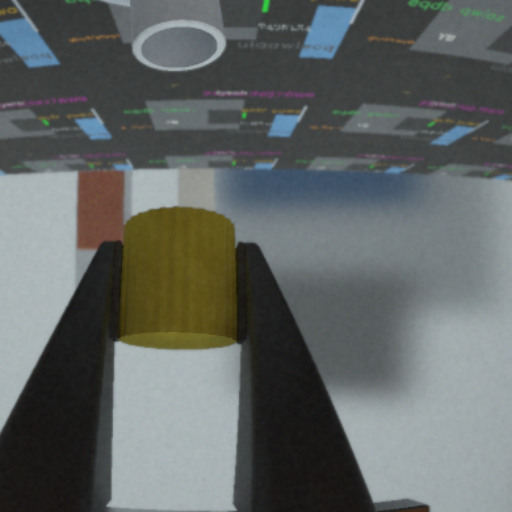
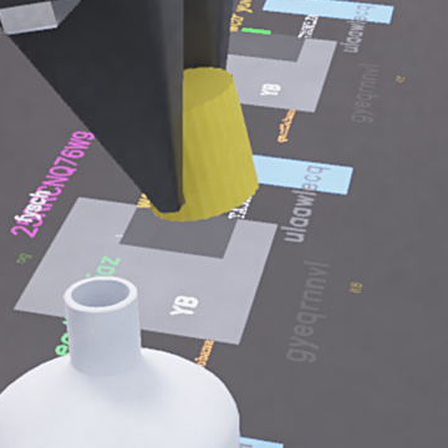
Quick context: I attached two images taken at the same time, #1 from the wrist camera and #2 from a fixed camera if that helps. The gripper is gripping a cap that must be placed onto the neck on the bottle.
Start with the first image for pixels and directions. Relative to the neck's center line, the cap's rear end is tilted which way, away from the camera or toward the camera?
Toward
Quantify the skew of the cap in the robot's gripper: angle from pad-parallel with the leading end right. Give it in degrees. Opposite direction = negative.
0
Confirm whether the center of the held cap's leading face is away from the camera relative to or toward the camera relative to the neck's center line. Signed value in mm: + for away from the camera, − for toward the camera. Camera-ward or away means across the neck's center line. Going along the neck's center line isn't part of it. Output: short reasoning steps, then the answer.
The first image: leading end at (179, 229), neck at (179, 48)
The second image: leading end at (204, 194), neck at (100, 293)
Let g be the gap along the axis, d the offset away from the first image's camera, and s the offset to the right in the first image
s ≈ -2.8 mm
In the first image it looks 39.2 mm out along the axis: 0.84 g + 0.55 d + 0.01 s = 39.2
In the second image it looks 24.8 mm across the axis (right is positive): 0.94 d + 0.34 s = 24.8
Solving: g = 28.8 mm, d = 27.4 mm
Answer: 27.4
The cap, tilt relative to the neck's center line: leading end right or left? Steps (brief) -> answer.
Leading end at (179, 229)
20 mm back along its center line: (178, 317)
If it were straight, that would be at (184, 319)
The difference has a component of 5.8 px left
At about 4.67 px/mm, that's 5.8 / 4.67 = 1.2 mm
Its rear end leans asin(1.2 / 20) = 3° that way, so its leading end points right
Answer: Right
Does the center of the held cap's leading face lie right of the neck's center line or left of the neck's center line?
Left
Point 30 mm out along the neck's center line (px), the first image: (192, 201)
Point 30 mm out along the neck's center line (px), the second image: (90, 177)
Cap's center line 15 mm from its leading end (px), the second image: (188, 133)
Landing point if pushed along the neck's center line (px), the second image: (209, 308)
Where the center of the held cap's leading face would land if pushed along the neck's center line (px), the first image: (171, 111)
